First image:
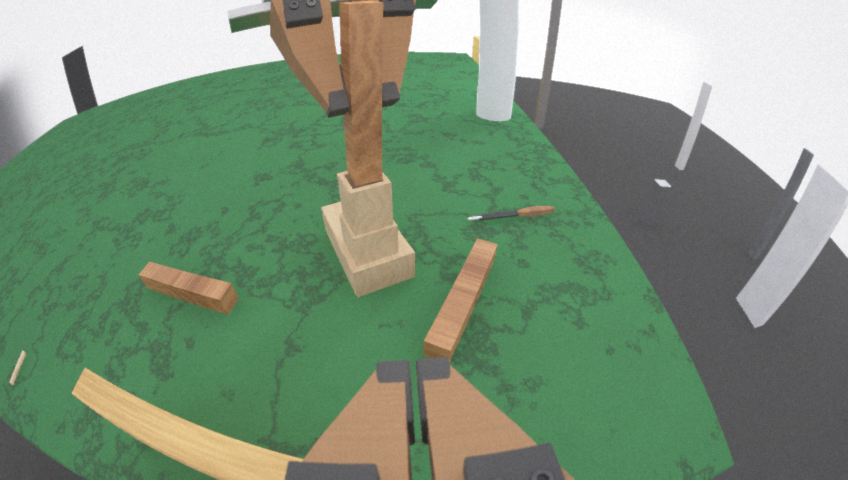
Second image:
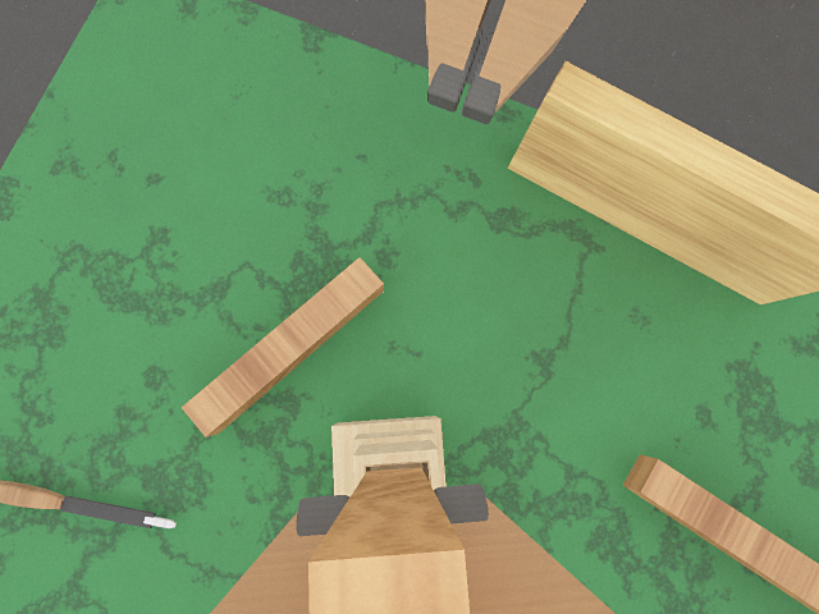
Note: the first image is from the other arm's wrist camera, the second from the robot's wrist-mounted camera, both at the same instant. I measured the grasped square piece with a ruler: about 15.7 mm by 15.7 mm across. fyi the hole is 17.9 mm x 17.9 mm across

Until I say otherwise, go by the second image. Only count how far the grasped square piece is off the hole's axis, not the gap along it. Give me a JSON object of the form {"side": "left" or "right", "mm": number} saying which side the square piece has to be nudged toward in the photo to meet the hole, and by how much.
{"side": "right", "mm": 1}
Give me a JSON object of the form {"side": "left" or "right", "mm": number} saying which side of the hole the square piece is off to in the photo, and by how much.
{"side": "left", "mm": 1}
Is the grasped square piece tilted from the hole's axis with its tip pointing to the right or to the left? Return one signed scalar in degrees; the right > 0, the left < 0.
1
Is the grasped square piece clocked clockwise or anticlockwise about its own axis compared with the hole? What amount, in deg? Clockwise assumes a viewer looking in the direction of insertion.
0 deg
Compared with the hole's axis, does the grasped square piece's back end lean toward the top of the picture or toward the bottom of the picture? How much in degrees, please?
Up, 3 deg
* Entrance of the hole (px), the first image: (363, 177)
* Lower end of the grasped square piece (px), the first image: (364, 175)
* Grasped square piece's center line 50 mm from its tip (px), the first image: (361, 92)
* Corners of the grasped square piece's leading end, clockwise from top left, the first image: (347, 172), (372, 166), (382, 179), (355, 186)
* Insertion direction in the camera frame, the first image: [-0.02, 0.76, 0.65]
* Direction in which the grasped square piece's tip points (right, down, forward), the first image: [-0.06, 0.73, 0.69]
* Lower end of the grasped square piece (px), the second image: (395, 498)
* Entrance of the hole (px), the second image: (399, 497)
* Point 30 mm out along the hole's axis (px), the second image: (401, 525)
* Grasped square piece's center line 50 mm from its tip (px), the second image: (394, 538)
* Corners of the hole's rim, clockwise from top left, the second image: (365, 467), (428, 462), (432, 528), (369, 533)
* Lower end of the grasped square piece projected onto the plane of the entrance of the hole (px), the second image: (395, 497)
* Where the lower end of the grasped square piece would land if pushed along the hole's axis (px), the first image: (364, 176)
